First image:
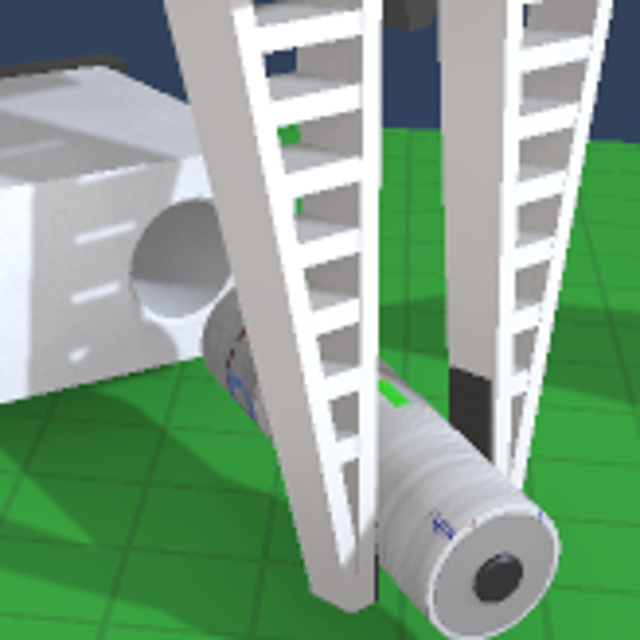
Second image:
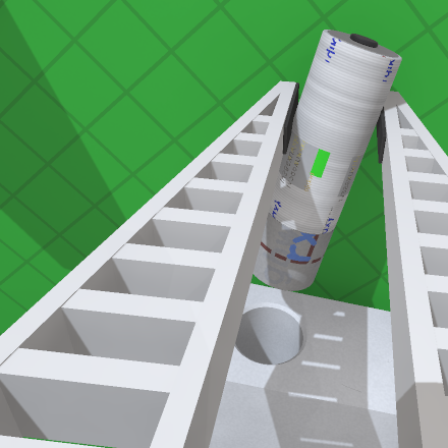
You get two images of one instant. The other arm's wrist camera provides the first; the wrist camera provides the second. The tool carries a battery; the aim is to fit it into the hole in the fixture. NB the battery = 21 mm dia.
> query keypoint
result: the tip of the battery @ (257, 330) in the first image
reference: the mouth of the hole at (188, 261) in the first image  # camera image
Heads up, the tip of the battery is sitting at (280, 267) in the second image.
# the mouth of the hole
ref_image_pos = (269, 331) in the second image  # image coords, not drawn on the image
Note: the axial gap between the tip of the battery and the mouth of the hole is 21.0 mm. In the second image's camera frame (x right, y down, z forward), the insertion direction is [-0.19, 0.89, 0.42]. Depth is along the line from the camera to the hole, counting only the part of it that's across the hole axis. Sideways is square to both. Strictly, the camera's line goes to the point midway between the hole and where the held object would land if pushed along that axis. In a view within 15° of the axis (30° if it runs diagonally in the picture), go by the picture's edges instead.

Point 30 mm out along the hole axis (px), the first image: (289, 321)
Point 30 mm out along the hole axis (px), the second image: (284, 254)
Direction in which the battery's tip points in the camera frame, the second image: [-0.32, 0.89, 0.32]
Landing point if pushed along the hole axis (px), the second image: (270, 318)
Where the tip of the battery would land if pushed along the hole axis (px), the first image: (189, 288)

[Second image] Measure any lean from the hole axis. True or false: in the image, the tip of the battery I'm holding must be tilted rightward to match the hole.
True

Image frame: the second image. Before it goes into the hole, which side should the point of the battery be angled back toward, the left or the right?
It should be angled back toward the right.

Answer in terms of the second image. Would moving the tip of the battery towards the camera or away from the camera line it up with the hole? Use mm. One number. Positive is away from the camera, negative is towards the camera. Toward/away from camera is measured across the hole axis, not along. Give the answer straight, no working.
-5.0

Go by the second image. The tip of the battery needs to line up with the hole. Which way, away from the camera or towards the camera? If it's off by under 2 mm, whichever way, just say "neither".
Towards

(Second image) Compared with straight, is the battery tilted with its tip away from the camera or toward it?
It's tilted with its tip toward the camera.

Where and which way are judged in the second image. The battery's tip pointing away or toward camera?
toward
